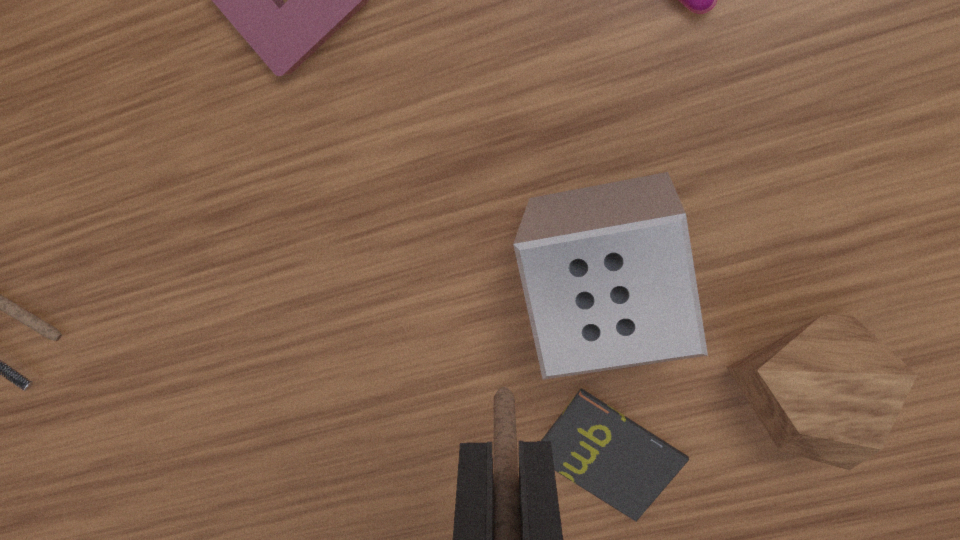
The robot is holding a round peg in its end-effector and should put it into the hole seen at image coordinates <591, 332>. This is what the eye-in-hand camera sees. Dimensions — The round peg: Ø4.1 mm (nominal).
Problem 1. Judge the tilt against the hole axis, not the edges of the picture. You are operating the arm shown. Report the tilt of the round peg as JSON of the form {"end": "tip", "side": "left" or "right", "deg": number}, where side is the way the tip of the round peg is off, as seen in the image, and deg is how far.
{"end": "tip", "side": "left", "deg": 7}
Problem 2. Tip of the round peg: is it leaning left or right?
Left.
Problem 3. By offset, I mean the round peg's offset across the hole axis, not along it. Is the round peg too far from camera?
Yes
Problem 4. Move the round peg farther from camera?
No
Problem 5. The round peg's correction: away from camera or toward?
Toward the camera.
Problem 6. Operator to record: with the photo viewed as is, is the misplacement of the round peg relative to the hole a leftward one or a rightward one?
Leftward
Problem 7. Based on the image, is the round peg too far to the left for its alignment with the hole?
Yes
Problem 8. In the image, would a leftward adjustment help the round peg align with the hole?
No
